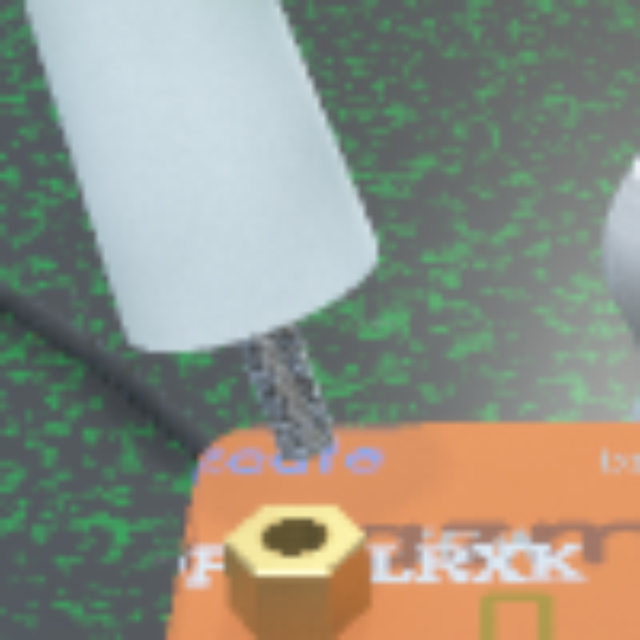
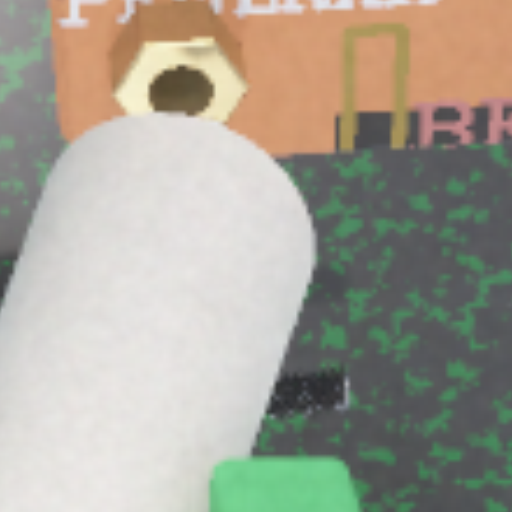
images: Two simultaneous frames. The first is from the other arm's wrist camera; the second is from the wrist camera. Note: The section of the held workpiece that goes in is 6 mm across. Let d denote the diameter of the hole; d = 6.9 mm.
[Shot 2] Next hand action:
Tilt the held workpiece's tail end 15 degrees right and 9 degrees away from the camera, pivoting on its tip. Shift the held workpiece 1.8 mm left and 0.5 mm away from the camera. Then guide it straight in.
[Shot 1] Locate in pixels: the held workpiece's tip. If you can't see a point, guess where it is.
(308, 448)
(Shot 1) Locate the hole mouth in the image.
(295, 536)
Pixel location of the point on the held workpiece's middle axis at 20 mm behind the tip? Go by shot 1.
(241, 262)
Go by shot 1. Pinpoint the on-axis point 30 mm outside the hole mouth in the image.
(277, 265)
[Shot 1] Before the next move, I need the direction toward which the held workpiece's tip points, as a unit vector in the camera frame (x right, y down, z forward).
[0.31, 0.86, 0.39]
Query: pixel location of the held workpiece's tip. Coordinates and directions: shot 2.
(207, 142)
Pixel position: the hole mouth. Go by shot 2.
(180, 93)
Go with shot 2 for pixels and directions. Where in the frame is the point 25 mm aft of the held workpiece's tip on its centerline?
(157, 283)
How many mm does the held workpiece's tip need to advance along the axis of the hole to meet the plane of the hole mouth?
9.7 mm
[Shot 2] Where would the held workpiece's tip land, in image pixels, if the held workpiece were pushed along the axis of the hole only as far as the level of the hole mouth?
(197, 86)
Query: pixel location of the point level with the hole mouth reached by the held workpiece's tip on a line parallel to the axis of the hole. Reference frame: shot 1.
(313, 532)
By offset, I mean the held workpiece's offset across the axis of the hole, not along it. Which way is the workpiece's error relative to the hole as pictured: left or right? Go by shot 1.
Right
